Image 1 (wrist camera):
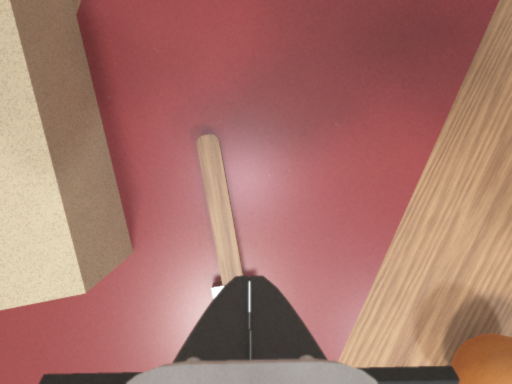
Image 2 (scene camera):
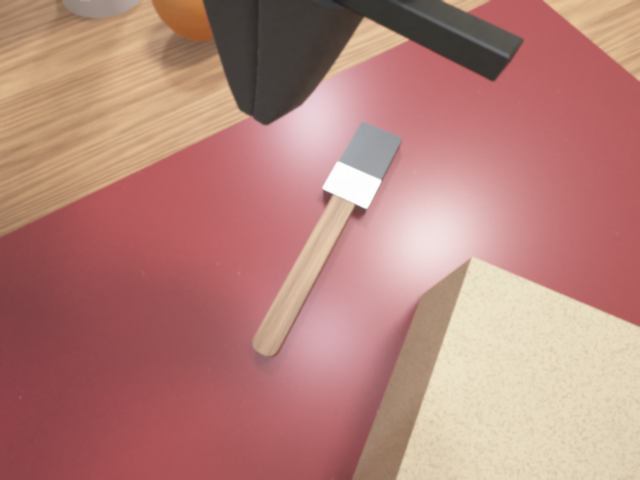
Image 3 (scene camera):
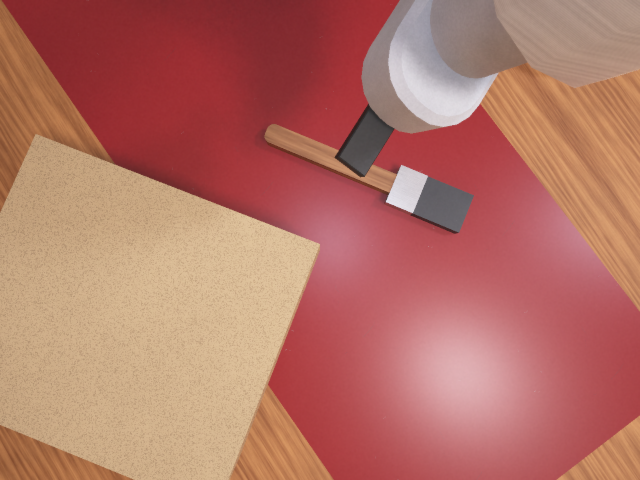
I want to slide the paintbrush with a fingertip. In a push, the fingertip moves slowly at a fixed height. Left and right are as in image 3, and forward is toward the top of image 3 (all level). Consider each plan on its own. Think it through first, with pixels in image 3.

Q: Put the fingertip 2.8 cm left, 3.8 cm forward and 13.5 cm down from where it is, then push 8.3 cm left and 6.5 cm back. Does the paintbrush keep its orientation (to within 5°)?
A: Center of mass: [381, 180]
Path: [325, 104] to [234, 173]
Looking along the push, its line passes 8.8 cm right of the center of mass.
Pushing on the right turns it counterclockwise.
Answer: No.

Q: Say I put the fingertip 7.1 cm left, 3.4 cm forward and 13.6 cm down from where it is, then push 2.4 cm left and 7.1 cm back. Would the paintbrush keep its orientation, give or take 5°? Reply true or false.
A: Center of mass: [381, 180]
Path: [279, 109] to [252, 184]
Looking along the push, its line passes 11.0 cm right of the center of mass.
Pushing on the right turns it counterclockwise.
Answer: false
